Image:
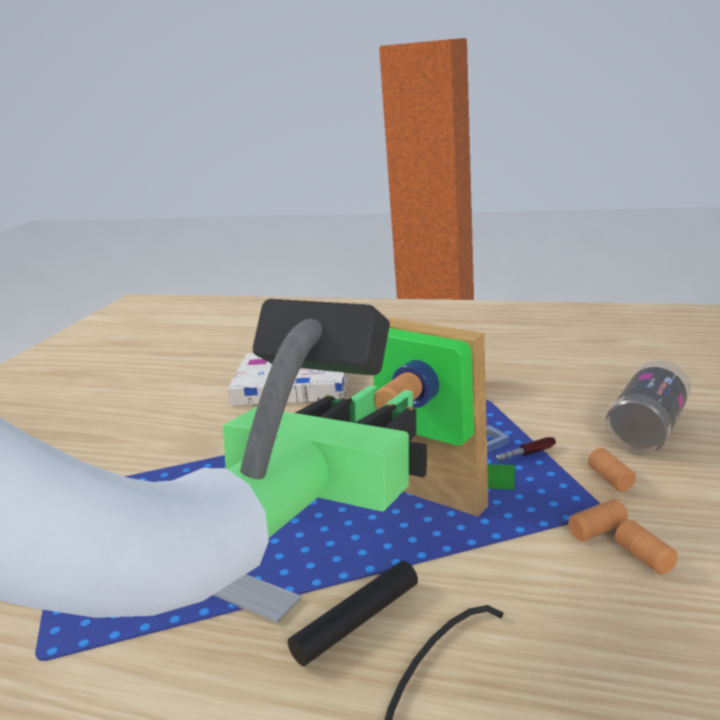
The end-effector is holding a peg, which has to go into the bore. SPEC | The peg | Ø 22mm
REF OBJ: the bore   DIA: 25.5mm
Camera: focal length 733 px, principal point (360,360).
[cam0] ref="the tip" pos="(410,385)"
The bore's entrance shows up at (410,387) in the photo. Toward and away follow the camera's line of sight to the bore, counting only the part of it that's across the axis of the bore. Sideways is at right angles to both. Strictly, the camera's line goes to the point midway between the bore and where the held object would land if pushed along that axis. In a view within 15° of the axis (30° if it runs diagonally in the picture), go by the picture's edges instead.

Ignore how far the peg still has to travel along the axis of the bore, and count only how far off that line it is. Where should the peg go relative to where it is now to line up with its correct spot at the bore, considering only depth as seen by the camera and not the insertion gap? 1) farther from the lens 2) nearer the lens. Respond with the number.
1
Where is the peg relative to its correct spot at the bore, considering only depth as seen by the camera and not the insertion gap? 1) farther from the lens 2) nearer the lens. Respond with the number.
2
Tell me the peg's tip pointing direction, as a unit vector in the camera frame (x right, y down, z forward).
[0.45, -0.26, 0.85]
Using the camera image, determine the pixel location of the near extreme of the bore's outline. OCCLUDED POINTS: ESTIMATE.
(420,380)
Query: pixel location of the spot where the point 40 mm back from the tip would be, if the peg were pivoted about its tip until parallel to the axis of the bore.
(381,405)
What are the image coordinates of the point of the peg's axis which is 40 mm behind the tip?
(389,400)
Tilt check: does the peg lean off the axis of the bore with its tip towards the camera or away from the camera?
away
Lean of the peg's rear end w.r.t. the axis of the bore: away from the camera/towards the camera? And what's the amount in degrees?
towards, 13°
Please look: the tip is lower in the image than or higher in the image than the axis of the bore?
higher
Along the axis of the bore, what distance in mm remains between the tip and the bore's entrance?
2.2 mm
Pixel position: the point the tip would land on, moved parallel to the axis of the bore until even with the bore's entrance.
(411,384)
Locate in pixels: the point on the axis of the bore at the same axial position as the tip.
(408,388)
